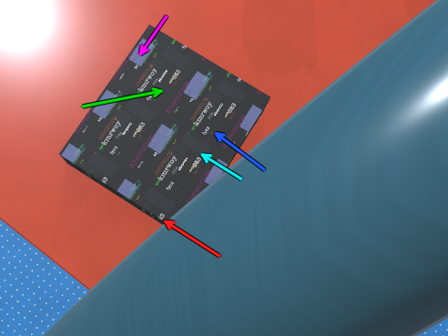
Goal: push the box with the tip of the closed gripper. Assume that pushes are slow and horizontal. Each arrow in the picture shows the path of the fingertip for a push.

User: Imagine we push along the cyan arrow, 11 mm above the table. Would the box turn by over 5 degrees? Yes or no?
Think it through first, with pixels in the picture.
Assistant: The push goes from [240, 178] to [202, 154].
In the picture, it goes mostly left.
The center of mass is at [166, 131].
The push's line passes through the center of mass.
Pushing left, through the center of mass, slides it with almost no turn.
Answer: No
